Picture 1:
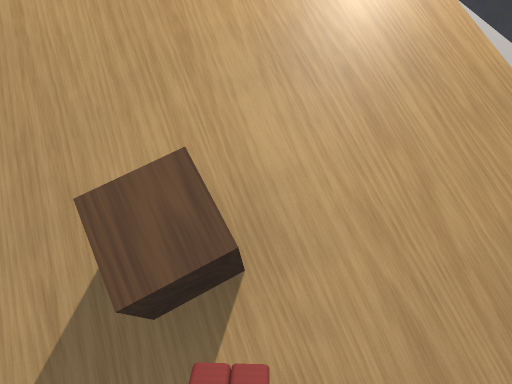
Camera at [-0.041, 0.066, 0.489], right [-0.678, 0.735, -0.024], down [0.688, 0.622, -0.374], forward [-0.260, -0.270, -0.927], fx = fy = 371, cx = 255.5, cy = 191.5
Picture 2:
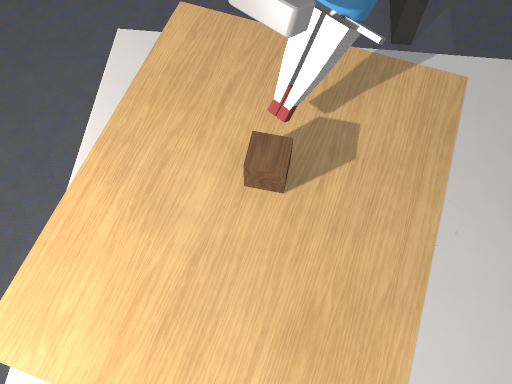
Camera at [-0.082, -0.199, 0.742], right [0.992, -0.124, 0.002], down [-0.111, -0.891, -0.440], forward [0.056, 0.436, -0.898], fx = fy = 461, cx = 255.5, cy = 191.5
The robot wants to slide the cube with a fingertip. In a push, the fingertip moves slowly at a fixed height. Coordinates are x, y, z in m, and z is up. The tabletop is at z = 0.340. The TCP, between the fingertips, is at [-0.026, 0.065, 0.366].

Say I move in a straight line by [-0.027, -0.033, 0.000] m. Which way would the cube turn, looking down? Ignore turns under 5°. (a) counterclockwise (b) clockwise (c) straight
a
